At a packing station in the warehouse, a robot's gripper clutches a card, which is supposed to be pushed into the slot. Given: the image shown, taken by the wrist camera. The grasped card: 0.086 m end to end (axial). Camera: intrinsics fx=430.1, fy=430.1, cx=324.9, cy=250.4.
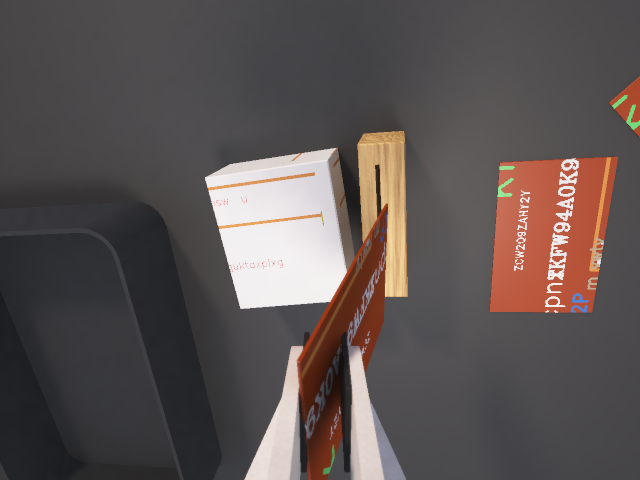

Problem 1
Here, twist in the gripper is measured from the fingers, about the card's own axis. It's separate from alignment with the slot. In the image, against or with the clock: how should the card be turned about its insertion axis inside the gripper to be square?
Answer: with the clock

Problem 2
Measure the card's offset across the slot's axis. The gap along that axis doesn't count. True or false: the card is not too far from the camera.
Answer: False

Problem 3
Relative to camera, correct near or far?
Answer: Near

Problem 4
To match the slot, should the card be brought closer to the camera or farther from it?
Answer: Closer

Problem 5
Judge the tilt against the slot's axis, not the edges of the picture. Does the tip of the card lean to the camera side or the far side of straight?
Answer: It leans to the camera side, by 7°.

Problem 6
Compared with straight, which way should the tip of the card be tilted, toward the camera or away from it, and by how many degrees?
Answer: Away from the camera, 7°

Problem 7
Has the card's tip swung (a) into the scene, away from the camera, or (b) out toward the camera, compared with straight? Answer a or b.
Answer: b

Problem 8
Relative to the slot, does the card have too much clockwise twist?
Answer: Yes.

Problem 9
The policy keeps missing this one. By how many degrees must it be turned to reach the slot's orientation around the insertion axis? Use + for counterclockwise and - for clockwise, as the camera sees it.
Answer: 4°

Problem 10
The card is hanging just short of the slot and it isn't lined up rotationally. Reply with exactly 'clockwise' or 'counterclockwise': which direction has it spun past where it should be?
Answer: clockwise

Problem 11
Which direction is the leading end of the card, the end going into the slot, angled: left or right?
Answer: right

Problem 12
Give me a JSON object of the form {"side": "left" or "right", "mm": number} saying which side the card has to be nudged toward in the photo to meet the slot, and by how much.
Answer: {"side": "left", "mm": 3.8}

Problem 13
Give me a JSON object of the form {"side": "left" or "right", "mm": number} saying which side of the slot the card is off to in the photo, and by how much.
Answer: {"side": "right", "mm": 3.8}
